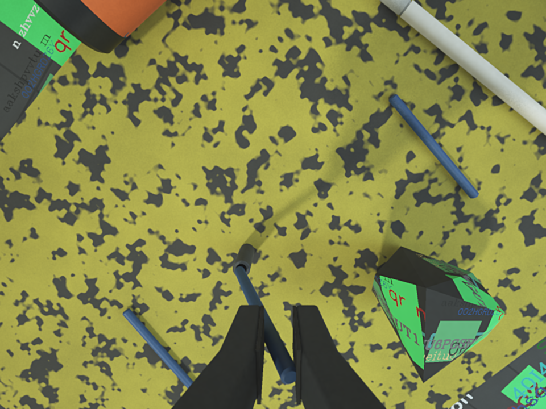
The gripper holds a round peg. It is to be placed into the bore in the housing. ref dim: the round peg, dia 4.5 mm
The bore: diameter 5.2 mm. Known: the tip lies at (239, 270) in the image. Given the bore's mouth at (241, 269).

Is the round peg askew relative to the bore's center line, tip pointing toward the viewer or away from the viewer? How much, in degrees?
Away, 6.5°
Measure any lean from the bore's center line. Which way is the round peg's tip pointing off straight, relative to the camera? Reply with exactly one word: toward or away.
away
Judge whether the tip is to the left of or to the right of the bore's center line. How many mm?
Left, 1 mm
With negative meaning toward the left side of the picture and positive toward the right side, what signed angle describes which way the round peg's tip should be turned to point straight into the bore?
+16.6°
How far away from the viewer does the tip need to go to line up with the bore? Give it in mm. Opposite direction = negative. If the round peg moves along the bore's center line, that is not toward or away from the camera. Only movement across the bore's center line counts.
0
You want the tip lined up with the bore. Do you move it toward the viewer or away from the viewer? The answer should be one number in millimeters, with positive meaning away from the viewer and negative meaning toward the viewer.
0
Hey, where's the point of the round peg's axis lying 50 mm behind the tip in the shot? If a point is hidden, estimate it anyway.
(270, 335)
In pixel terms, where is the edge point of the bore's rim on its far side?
(239, 274)
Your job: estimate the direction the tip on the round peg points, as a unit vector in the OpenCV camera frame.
[-0.29, -0.15, 0.95]
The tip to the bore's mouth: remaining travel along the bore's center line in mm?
2 mm
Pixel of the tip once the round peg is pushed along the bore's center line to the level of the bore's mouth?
(239, 269)
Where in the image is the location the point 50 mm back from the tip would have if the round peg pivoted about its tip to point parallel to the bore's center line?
(215, 342)
